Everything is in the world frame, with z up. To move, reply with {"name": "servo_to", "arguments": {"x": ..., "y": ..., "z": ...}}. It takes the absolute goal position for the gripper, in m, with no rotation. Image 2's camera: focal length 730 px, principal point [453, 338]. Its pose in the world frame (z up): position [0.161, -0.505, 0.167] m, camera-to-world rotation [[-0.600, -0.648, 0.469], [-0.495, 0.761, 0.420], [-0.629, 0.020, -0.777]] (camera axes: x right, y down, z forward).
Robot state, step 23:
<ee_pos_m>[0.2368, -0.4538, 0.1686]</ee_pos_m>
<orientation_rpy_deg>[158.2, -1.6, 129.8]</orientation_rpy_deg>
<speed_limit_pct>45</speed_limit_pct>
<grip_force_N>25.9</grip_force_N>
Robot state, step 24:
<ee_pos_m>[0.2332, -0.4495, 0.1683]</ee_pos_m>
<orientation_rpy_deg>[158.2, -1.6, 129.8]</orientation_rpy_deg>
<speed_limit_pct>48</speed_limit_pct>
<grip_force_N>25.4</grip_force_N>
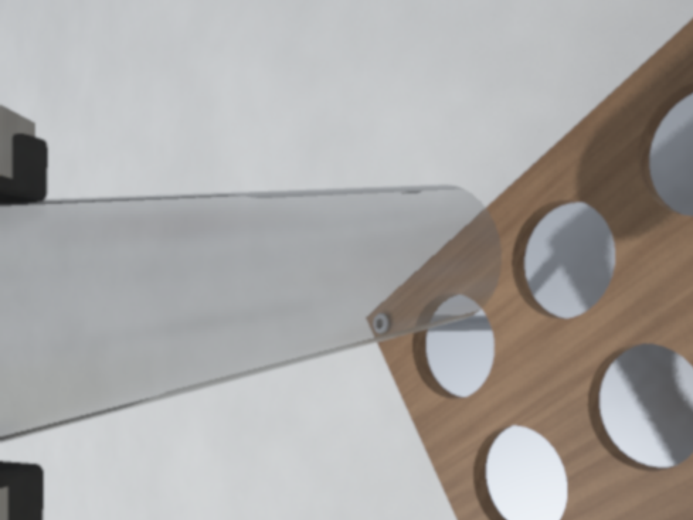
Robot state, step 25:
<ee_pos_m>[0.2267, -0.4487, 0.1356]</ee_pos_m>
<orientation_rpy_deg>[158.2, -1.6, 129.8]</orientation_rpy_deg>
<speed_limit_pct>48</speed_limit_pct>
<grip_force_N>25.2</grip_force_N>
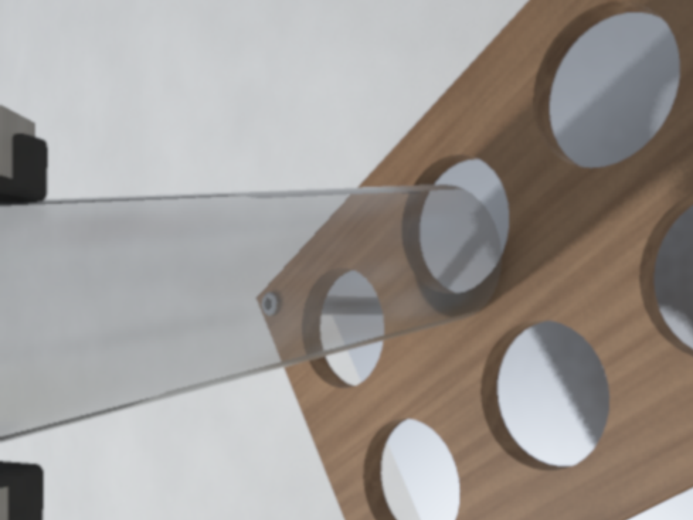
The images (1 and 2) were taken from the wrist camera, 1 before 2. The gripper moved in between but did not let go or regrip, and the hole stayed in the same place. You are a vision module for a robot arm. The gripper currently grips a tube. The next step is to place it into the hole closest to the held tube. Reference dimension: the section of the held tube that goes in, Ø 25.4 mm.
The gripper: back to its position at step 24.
{"name": "servo_to", "arguments": {"x": 0.2332, "y": -0.4495, "z": 0.1683}}
